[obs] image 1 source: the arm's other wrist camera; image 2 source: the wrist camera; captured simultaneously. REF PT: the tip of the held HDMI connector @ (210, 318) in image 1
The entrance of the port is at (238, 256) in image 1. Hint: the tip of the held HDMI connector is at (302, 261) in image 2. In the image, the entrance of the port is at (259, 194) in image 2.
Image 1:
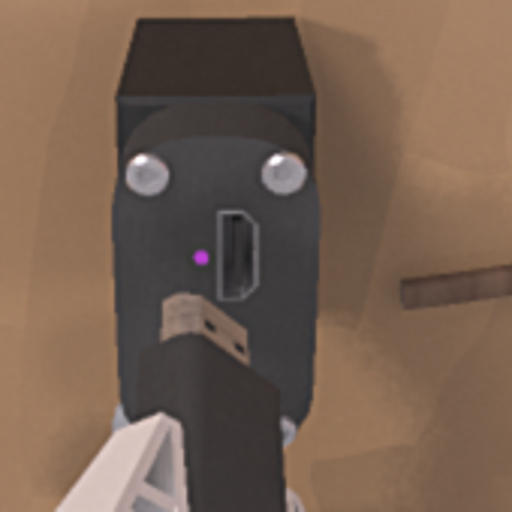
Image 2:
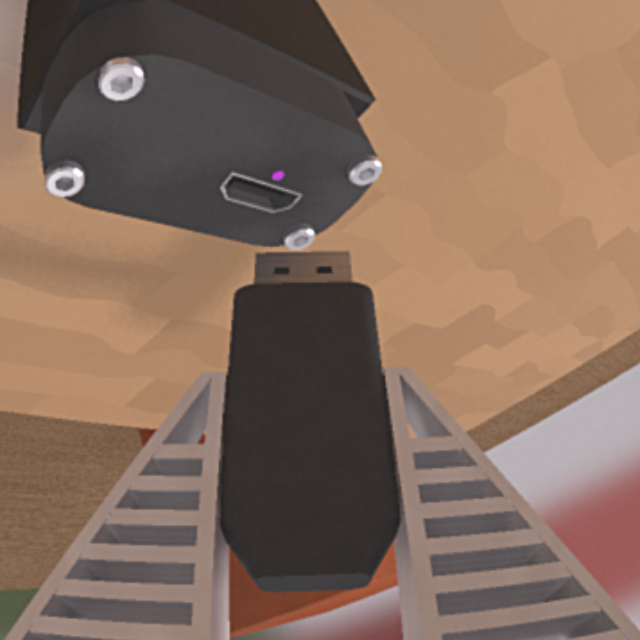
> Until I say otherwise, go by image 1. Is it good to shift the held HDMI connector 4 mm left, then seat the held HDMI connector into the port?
Not yet. That move goes the wrong way. Swing the held HDMI connector's rear end 20 deg toward the camera, pivoting on its tip. Twist it 38 deg clockwise, as seen from its rear end. Shift the held HDMI connector 4 mm right. Then guide it straight in.
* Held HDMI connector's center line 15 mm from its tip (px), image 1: (211, 411)
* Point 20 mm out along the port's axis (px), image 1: (240, 327)
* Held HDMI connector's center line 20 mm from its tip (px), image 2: (305, 366)
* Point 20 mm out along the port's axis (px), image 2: (292, 288)
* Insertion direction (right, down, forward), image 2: [-0.34, -0.83, 0.45]
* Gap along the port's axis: 18 mm
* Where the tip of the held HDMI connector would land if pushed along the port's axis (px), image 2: (272, 179)
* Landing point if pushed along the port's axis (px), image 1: (211, 256)
